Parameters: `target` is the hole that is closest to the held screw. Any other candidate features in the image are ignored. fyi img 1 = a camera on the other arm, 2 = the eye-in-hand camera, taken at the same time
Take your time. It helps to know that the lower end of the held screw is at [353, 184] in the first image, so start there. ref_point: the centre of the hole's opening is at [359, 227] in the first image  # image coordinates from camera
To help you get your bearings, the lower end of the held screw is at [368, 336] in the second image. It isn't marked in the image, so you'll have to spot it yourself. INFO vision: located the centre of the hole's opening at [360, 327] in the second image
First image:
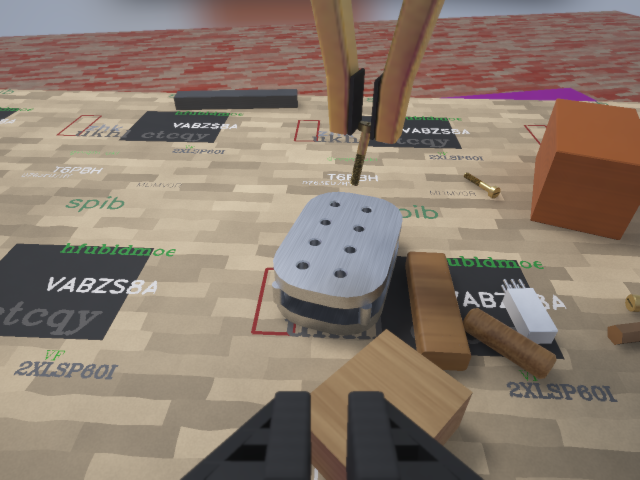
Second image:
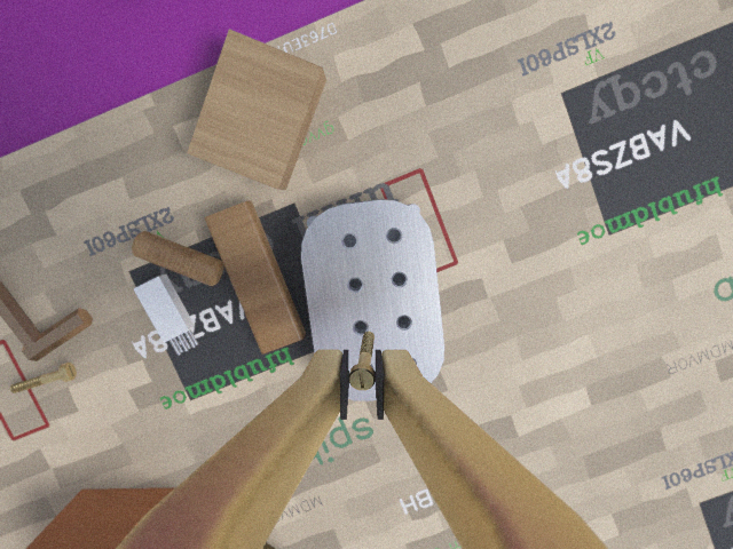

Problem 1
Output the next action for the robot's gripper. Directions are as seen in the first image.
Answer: Tilt the held screw's back end 9 deg left and 11 deg to the near side, pivoting on its tip. Move the held screw 4 mm right and 2 mm to the far side. Then slide it straight in.
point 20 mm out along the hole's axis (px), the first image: [361, 191]
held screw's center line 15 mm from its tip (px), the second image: [364, 360]
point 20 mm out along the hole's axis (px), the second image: [360, 342]
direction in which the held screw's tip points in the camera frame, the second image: [0.09, -0.38, 0.92]
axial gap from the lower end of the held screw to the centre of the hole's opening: 25 mm
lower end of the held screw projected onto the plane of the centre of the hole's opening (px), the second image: [368, 318]
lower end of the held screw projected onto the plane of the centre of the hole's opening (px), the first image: [351, 230]
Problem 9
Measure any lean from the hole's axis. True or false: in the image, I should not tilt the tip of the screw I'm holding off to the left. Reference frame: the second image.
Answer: False
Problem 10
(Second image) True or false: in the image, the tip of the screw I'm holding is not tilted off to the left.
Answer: True
